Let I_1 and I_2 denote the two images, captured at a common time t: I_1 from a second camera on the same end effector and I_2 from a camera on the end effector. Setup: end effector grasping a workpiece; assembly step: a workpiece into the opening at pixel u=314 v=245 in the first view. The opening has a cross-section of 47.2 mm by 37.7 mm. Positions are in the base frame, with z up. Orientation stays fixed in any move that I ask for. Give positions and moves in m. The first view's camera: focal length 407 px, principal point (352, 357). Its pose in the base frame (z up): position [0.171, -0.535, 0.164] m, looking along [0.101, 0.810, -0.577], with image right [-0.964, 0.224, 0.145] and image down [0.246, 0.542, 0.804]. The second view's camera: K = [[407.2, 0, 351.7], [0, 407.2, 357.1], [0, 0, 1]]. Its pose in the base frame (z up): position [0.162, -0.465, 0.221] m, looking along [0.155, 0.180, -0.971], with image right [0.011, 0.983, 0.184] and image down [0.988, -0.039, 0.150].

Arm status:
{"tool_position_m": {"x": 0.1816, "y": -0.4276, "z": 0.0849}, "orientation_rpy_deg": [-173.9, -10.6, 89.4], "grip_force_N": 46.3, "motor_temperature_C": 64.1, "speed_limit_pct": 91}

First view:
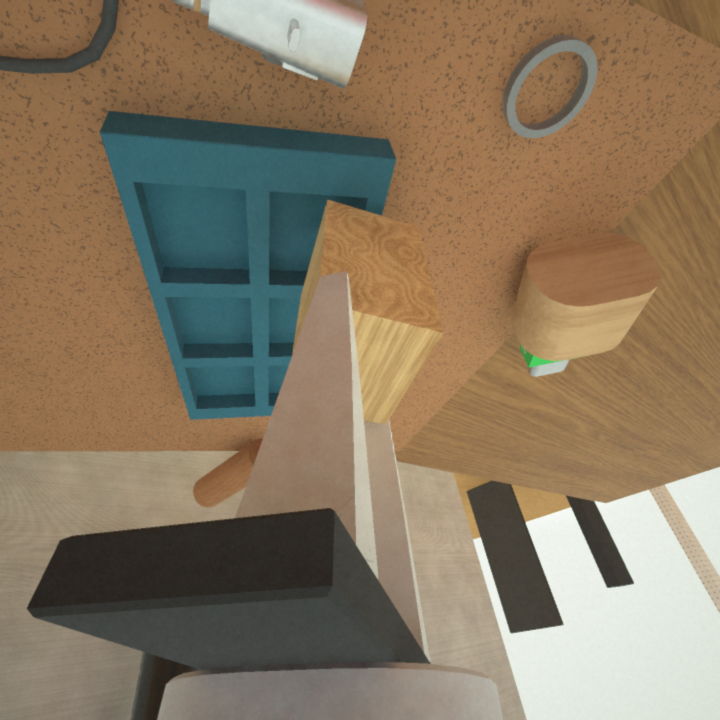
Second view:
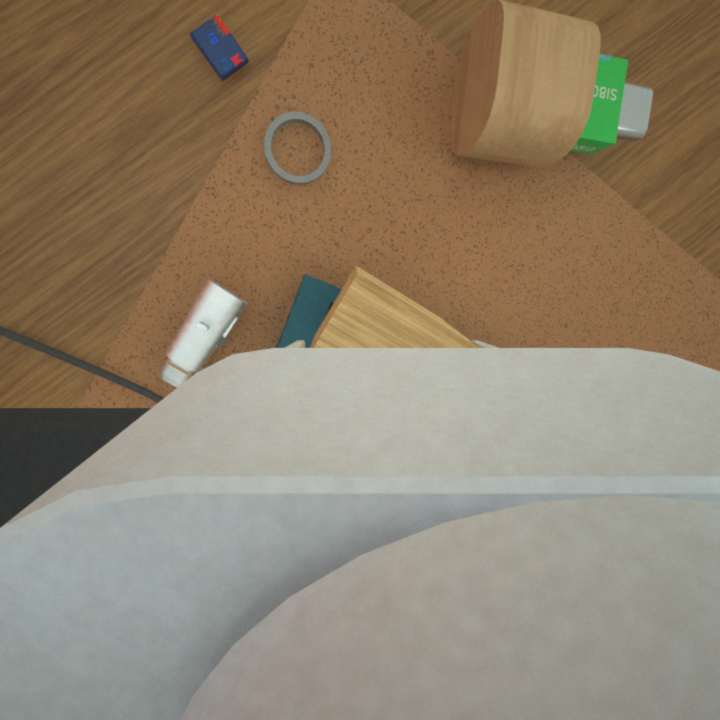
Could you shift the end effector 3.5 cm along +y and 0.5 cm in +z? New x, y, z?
{"x": 0.1816, "y": -0.3926, "z": 0.0899}

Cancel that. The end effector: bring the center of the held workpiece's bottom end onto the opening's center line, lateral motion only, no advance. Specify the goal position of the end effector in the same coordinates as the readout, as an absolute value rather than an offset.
{"x": 0.1967, "y": -0.4334, "z": 0.0849}
